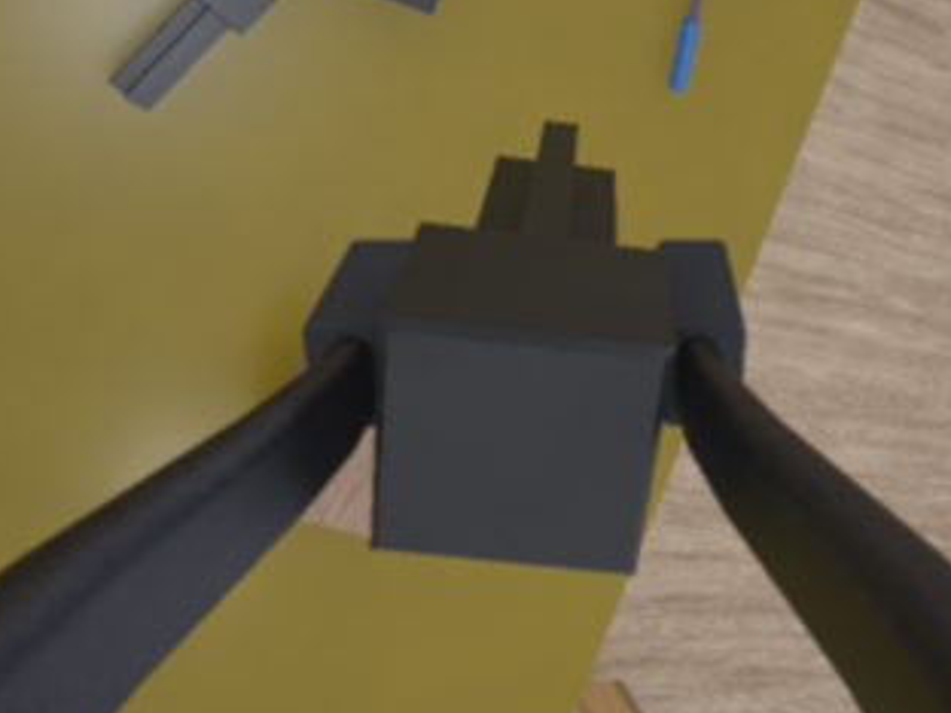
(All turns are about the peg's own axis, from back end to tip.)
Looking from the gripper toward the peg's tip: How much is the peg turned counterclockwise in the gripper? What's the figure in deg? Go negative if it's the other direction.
-8
